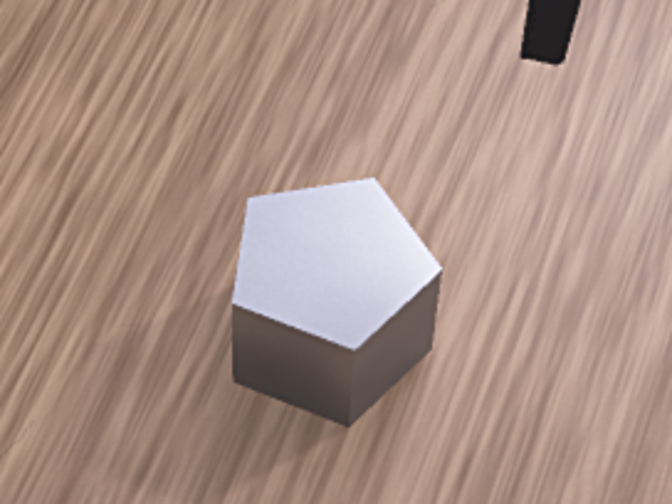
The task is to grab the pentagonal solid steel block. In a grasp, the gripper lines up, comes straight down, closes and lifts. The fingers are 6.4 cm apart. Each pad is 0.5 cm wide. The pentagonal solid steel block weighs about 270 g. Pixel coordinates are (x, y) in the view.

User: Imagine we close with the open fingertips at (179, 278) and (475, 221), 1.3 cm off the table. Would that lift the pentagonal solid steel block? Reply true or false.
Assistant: true
